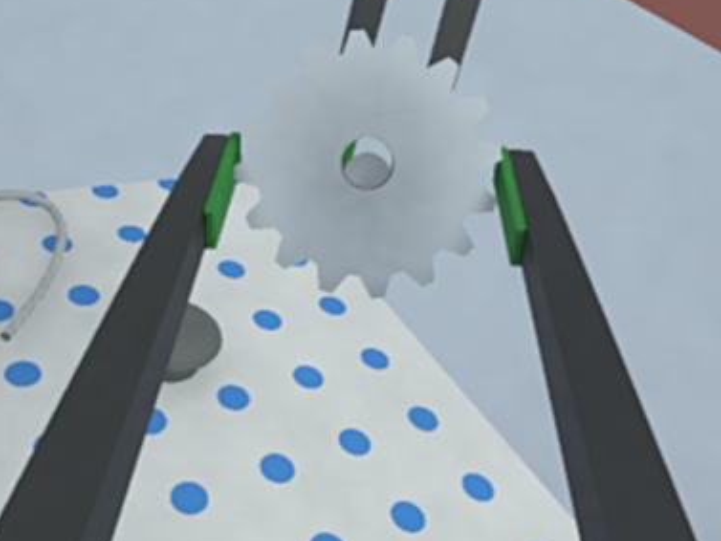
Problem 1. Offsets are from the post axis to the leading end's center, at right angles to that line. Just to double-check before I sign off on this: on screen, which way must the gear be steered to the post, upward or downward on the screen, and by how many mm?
Downward, 2.6 mm

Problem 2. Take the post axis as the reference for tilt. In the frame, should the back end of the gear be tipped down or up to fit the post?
up

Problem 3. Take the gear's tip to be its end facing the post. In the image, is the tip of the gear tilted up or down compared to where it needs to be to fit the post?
up

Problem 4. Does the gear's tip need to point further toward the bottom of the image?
Yes
